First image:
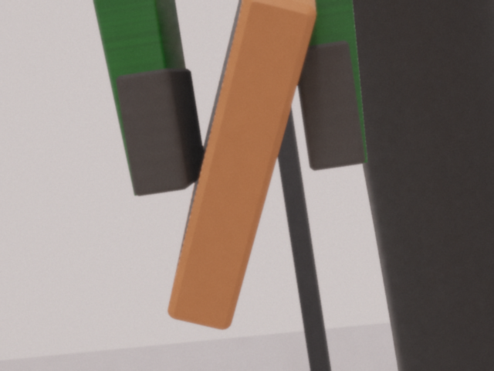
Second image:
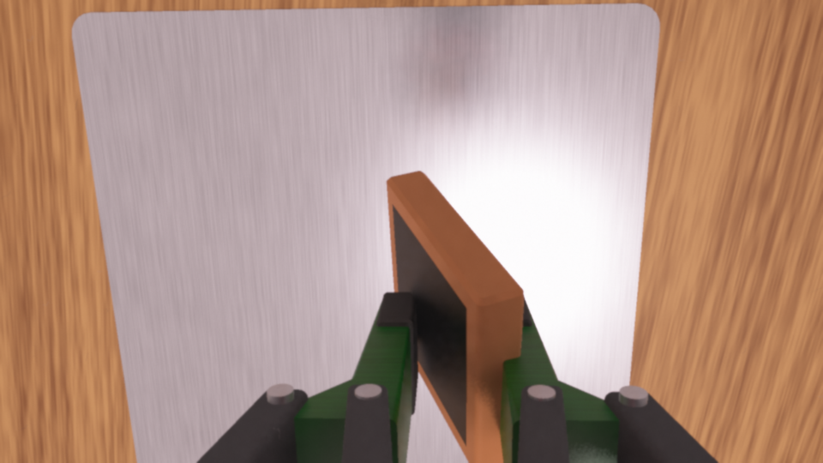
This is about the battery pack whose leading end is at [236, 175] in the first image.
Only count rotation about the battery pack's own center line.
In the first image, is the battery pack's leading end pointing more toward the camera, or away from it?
Toward
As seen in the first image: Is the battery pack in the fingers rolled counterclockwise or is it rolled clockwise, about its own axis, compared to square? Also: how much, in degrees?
Clockwise, 23.6°
